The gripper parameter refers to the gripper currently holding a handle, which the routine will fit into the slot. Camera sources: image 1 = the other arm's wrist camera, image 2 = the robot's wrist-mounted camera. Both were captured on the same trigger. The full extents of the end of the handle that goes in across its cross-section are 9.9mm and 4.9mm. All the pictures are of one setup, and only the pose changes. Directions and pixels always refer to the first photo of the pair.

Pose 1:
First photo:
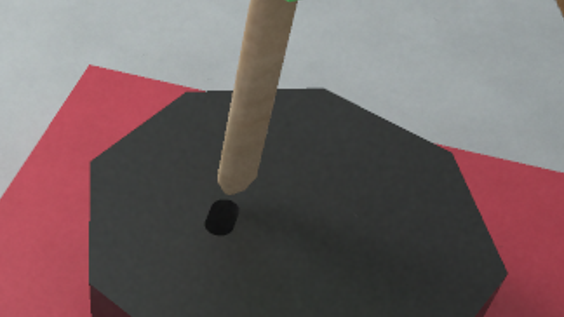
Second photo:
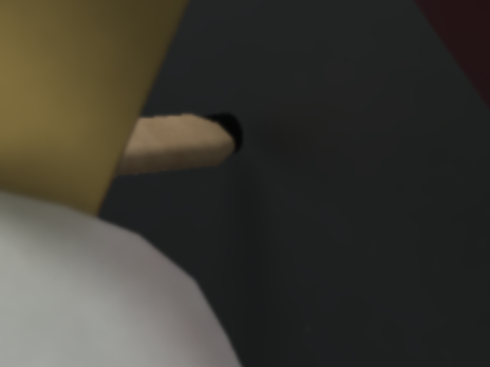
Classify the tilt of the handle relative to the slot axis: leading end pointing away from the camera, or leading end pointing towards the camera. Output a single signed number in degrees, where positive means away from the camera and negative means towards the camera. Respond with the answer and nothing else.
0
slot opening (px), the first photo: [222, 217]
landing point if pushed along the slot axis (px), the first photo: [232, 201]

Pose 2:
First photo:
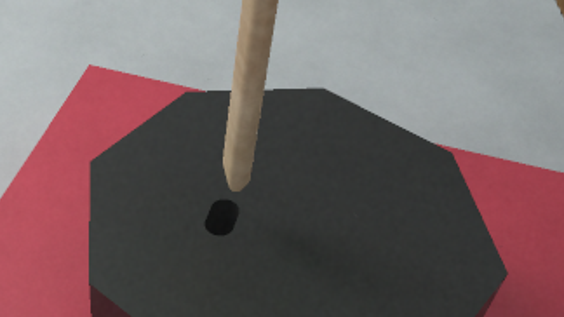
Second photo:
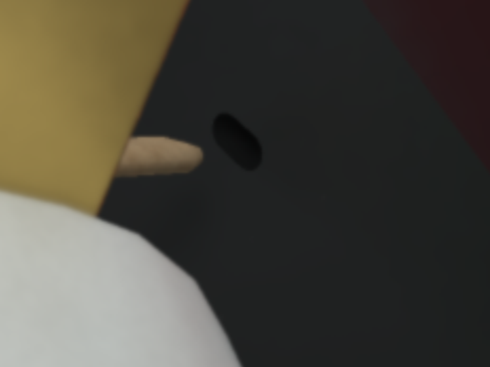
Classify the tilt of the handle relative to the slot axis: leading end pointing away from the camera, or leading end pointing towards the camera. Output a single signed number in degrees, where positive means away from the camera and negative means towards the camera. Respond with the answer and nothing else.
-1
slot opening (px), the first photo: [222, 217]
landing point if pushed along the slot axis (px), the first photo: [229, 216]

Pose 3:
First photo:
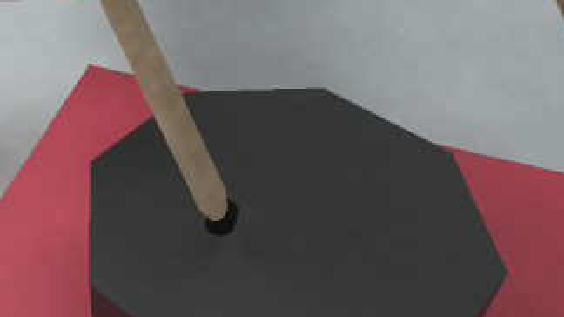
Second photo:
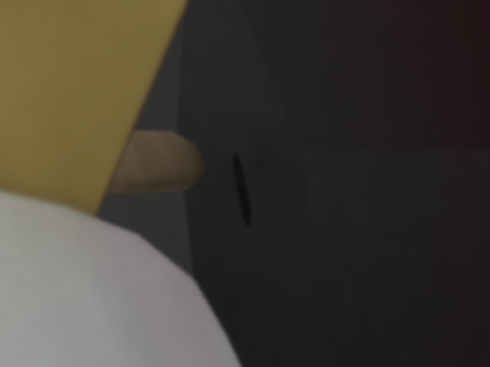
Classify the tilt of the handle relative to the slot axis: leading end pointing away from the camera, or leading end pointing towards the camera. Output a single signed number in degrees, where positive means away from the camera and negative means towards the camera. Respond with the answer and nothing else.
-19
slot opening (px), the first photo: [222, 217]
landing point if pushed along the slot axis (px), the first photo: [217, 233]
